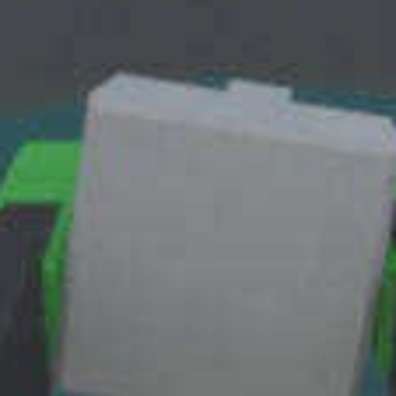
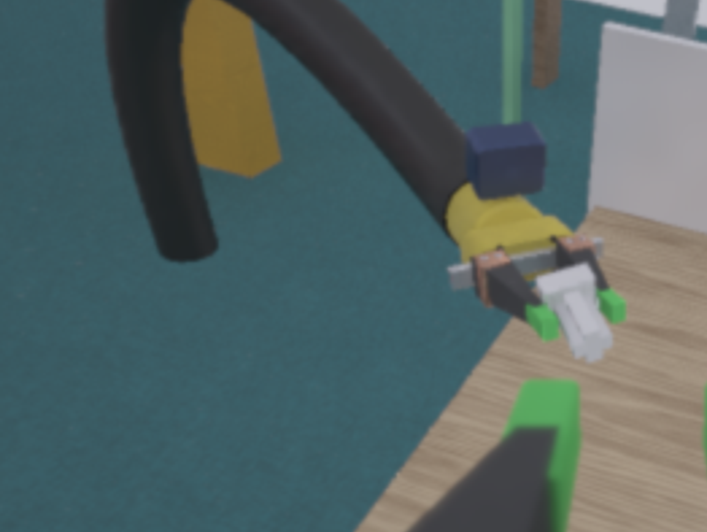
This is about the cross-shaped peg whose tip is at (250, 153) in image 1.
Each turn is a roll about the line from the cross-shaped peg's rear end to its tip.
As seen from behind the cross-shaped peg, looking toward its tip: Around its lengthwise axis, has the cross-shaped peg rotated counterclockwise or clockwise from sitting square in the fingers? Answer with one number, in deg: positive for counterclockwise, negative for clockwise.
-9
